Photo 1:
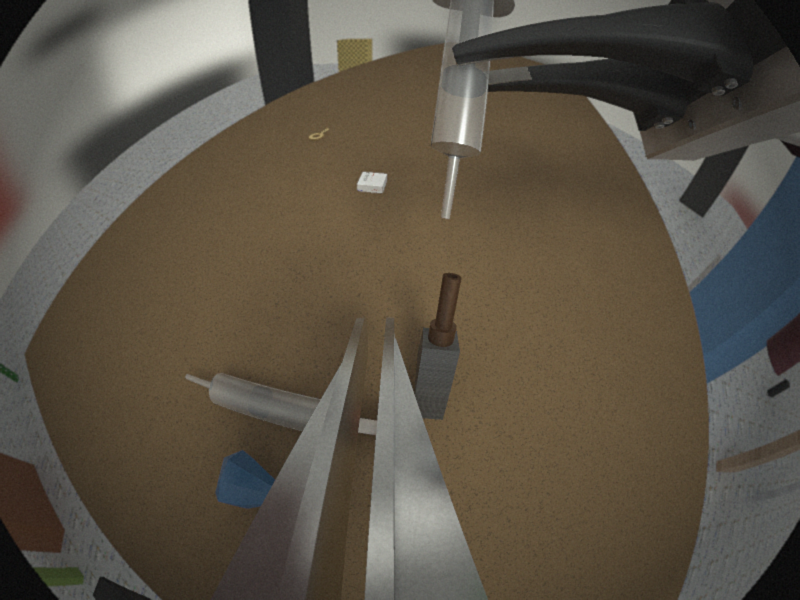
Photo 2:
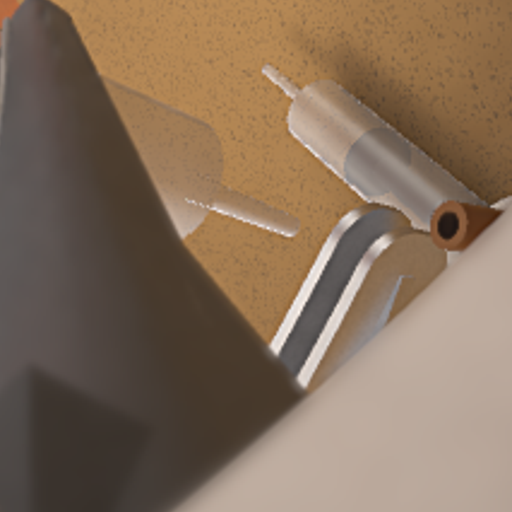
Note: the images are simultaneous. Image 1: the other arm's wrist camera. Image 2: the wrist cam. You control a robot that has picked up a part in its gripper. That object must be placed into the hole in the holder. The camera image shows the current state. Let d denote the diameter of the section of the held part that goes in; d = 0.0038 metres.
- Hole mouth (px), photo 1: (452, 276)
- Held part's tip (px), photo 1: (445, 218)
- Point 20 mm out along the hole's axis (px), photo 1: (460, 226)
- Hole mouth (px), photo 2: (448, 225)
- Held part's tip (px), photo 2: (291, 226)
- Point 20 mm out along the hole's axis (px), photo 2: (355, 210)
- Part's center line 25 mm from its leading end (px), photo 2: (170, 178)
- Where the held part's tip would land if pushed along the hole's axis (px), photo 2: (402, 242)
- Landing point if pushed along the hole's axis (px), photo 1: (436, 281)

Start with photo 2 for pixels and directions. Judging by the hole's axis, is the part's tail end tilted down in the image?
No

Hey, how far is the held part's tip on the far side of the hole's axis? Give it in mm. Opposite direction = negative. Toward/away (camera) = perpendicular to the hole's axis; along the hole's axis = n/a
8.7

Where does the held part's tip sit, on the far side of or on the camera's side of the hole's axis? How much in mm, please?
Far side, 8.7 mm

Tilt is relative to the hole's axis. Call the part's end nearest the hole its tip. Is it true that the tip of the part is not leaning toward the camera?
Yes

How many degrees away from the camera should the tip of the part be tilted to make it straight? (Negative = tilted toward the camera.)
-7°

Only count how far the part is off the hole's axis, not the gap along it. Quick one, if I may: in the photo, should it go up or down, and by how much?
Up, 3.6 mm

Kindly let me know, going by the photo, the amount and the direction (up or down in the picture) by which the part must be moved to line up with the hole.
Up, 3.6 mm

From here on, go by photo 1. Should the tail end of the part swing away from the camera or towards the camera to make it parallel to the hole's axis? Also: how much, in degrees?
Towards, 11 degrees
